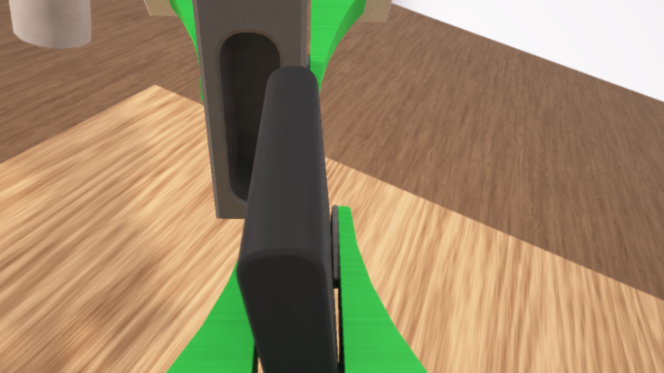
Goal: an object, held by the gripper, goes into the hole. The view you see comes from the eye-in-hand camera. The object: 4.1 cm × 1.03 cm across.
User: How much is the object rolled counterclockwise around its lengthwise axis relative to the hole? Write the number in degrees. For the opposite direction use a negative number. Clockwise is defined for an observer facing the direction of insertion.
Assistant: +7
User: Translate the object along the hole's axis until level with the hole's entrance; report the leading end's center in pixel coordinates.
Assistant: [302, 132]
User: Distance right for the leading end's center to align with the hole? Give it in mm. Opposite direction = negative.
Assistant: -11.9
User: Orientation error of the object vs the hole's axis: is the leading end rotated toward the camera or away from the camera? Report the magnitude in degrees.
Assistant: Toward, 3°
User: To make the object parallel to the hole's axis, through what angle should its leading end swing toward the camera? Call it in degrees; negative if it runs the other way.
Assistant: -3
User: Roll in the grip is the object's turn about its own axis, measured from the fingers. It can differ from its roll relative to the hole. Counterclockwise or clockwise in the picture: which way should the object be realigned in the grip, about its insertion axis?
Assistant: clockwise
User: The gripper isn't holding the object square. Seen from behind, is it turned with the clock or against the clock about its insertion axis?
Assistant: It's turned against the clock.
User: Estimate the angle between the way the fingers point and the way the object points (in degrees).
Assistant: 20°
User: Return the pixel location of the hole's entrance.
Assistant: [252, 128]
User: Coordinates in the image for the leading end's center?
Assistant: [301, 154]
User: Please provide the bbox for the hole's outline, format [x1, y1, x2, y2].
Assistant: [219, 33, 281, 204]
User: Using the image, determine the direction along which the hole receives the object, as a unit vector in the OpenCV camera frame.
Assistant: [0.00, -0.58, 0.82]
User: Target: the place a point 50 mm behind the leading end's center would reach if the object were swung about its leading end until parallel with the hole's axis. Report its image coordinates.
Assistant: [295, 330]
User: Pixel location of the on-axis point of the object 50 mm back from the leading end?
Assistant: [297, 343]
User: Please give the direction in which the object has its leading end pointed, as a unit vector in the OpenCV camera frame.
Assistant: [-0.01, -0.62, 0.78]
